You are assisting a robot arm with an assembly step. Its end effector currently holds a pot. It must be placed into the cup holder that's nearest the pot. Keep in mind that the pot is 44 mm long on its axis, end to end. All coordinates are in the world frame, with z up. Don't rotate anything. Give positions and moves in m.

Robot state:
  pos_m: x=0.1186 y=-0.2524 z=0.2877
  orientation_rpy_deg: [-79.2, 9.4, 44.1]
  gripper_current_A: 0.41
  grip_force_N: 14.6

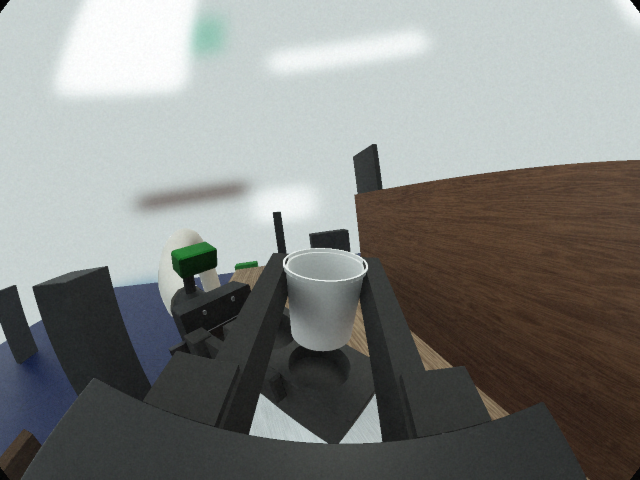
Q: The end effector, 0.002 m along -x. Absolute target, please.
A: x=0.1166 y=-0.2524 z=0.2877
